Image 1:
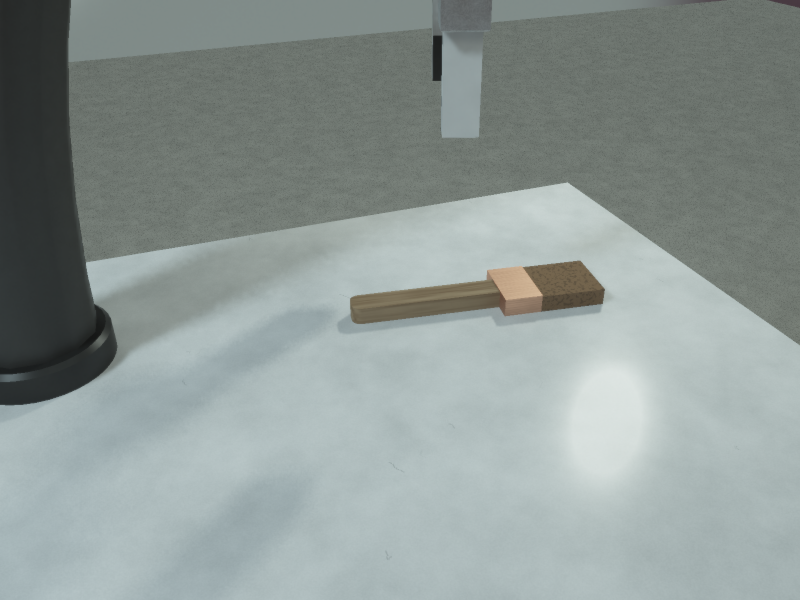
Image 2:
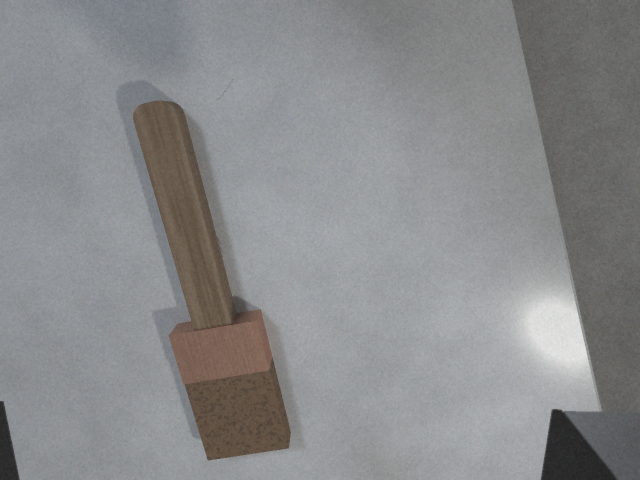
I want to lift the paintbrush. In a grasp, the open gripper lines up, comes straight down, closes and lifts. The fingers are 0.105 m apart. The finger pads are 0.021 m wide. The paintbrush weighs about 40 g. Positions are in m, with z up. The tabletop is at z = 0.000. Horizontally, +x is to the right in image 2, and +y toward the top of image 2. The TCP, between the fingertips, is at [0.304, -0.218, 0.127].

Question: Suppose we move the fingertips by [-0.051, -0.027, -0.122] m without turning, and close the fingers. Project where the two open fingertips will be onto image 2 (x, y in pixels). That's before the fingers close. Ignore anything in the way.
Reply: [90, 314] and [310, 316]

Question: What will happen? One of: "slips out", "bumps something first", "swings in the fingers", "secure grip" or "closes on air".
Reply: secure grip

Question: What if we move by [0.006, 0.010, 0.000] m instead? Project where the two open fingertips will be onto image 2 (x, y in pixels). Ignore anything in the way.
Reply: [37, 403] and [583, 411]

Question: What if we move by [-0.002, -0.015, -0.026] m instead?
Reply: [83, 424] and [480, 431]

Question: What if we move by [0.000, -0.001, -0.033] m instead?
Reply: [97, 365] and [486, 370]

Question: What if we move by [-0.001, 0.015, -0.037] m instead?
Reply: [91, 302] and [482, 306]
